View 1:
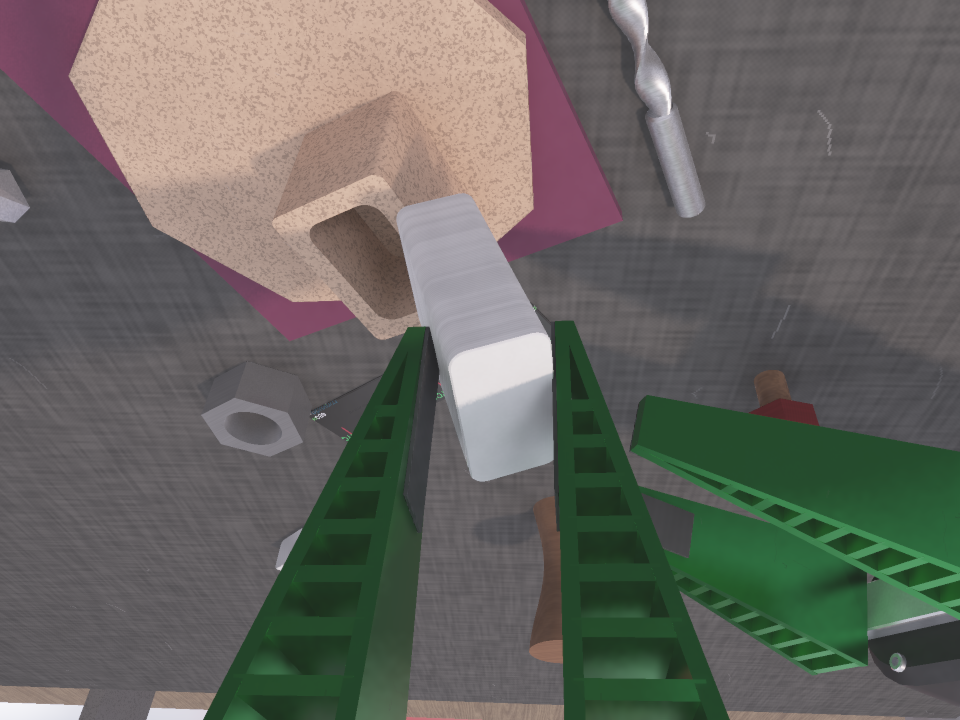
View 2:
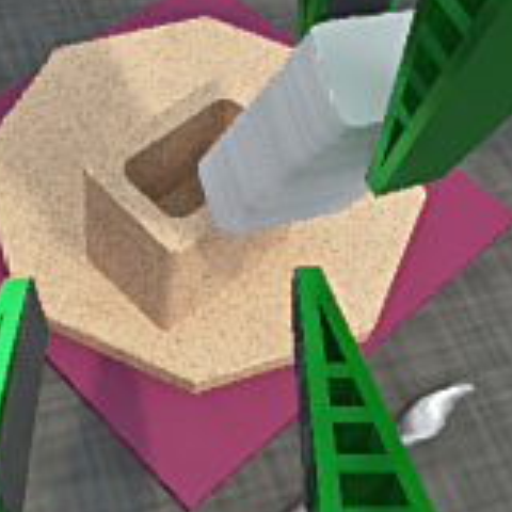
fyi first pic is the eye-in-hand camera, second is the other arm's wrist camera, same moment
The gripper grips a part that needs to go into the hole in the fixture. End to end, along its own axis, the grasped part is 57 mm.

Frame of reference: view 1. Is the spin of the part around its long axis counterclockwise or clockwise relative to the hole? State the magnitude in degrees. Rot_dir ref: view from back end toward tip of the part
Clockwise, 22 degrees
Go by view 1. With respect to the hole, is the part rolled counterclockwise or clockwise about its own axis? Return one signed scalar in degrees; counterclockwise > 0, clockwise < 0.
-22
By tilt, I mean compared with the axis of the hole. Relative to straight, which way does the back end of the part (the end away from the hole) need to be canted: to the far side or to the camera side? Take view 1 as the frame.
Far side
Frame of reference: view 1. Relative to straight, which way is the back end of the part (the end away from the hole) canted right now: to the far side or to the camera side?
Camera side
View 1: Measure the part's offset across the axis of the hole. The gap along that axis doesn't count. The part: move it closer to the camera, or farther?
Farther
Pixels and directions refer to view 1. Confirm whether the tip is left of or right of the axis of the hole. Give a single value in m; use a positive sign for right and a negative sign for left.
0.017
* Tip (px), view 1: (445, 262)
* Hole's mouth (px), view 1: (379, 266)
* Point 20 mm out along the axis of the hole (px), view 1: (367, 320)
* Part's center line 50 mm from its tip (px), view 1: (499, 391)
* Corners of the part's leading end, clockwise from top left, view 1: (393, 208), (472, 189), (489, 309), (420, 327)
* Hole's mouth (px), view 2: (202, 155)
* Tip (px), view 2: (274, 185)
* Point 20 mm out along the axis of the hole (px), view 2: (211, 99)
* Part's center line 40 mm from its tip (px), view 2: (362, 106)
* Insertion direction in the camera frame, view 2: [-0.06, 0.48, 0.87]
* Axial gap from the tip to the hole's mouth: 0.009 m
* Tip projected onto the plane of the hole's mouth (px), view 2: (267, 210)
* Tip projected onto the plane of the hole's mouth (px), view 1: (448, 237)
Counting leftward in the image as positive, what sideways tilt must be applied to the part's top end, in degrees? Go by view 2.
16°
